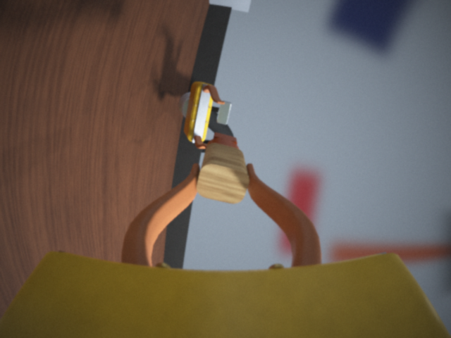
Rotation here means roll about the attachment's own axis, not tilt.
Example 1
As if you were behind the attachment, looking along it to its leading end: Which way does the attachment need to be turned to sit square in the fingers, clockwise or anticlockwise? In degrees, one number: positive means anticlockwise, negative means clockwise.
15
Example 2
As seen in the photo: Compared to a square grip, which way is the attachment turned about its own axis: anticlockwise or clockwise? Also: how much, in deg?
clockwise, 15 degrees
